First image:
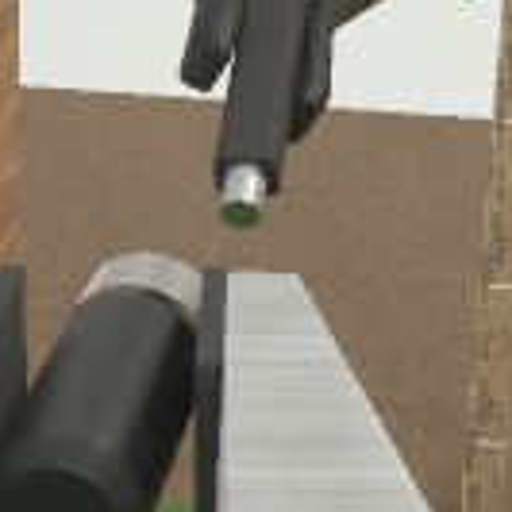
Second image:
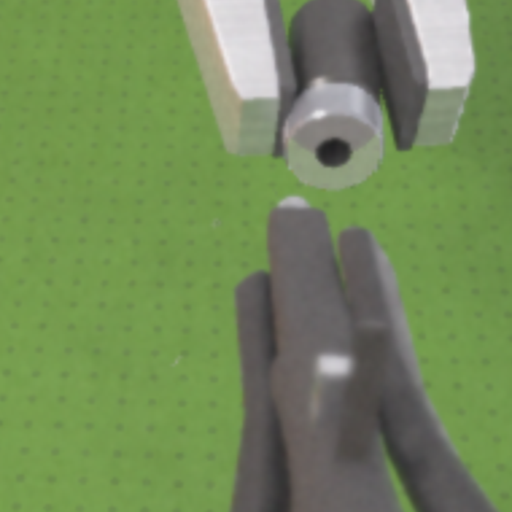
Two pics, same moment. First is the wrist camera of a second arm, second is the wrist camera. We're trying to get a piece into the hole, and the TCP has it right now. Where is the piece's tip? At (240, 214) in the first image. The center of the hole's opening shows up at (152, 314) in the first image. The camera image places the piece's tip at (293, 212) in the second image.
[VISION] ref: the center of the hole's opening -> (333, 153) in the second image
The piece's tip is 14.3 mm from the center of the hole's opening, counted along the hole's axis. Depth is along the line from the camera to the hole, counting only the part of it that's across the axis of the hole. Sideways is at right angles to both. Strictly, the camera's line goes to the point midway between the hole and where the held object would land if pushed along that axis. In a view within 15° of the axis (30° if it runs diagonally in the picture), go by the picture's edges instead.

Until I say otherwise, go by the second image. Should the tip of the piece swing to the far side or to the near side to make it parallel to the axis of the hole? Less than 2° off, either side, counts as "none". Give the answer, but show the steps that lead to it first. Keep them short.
If it were straight, the piece would be seen about 39° from end-on
It's seen about 21° from end-on
Its tail end leans 39 - 21 = 18° to the near side, so its tip points to the far side
Answer: Near side
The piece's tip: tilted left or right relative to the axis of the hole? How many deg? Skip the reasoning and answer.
Left, 5°
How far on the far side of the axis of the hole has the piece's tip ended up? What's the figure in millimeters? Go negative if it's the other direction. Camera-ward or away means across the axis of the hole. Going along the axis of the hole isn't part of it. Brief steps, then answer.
The second image: tip at (293, 212), hole at (333, 153)
The first image: tip at (240, 214), hole at (152, 314)
Let g be the gap along the axis, d the offset away from the second image's camera, and s the offset to the right in the second image
s ≈ -4.4 mm
In the second image it looks 6.0 mm out along the axis: 0.59 g + 0.81 d + 0.02 s = 6.0
In the first image it looks 11.0 mm out along the axis: 0.53 g - 0.81 d - 0.25 s = 11.0
Solving: g = 14.3 mm, d = -2.9 mm
Answer: -2.9
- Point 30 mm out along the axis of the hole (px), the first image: (222, 164)
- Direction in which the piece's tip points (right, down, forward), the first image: [-0.09, 0.67, -0.73]
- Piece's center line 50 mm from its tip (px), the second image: (340, 478)
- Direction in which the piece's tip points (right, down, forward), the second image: [0.06, -0.44, 0.89]
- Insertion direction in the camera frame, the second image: [0.11, -0.70, 0.70]
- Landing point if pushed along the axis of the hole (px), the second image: (295, 133)
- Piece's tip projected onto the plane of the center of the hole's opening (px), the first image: (209, 292)
